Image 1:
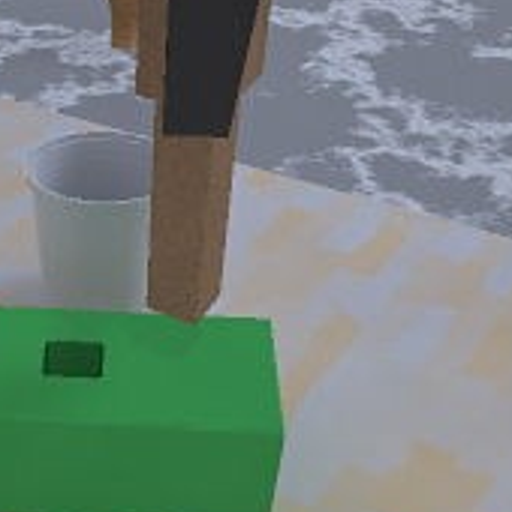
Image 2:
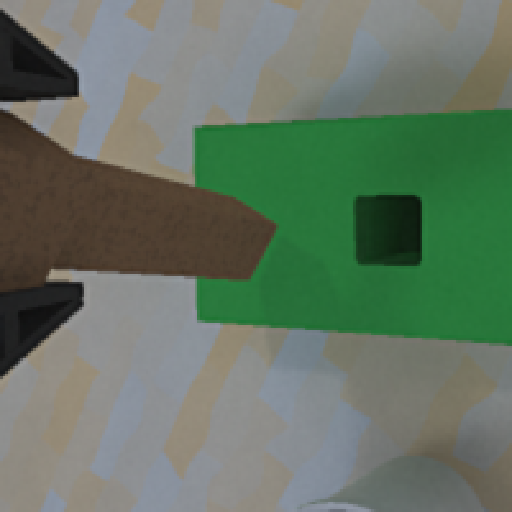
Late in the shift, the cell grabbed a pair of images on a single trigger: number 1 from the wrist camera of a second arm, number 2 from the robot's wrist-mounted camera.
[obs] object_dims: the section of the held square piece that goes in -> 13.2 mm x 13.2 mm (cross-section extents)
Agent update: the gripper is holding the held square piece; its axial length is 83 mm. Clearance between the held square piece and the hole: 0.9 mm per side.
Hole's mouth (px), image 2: [387, 230]
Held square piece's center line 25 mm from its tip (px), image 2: [169, 226]
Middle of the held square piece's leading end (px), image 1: [183, 301]
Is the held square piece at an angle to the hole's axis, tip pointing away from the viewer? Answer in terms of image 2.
Yes
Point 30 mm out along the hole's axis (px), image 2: [328, 240]
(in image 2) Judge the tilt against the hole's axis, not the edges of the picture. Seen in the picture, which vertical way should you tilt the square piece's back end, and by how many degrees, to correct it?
Down, 8°
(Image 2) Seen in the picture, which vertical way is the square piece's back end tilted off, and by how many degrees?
Up, 8°
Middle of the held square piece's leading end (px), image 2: [240, 238]
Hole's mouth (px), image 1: [73, 358]
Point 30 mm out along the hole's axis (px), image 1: [76, 254]
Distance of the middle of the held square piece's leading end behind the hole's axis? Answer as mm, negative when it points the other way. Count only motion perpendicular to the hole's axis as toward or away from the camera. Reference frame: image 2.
25.3
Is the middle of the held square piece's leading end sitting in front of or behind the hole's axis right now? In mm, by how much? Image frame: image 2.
25.3 mm behind
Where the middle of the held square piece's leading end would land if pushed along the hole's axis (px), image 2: [281, 232]
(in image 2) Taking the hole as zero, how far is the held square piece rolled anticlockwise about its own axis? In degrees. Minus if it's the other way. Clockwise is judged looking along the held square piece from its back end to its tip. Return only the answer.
-28
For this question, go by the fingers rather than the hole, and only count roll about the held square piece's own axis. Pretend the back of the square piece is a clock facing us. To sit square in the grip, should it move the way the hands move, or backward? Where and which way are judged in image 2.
It should move backward, 28°.
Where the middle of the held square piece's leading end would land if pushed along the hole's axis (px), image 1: [176, 361]
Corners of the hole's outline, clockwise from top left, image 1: [45, 339], [104, 342], [102, 378], [40, 374]
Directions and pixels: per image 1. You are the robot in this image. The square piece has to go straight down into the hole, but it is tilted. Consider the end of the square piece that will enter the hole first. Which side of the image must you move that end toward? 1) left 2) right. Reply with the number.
1
